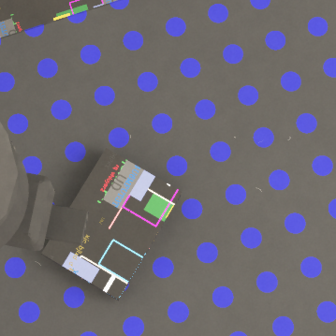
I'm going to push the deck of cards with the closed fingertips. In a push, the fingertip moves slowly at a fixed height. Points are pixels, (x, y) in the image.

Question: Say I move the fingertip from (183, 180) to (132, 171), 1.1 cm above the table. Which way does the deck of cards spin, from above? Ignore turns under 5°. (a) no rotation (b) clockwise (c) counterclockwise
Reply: c
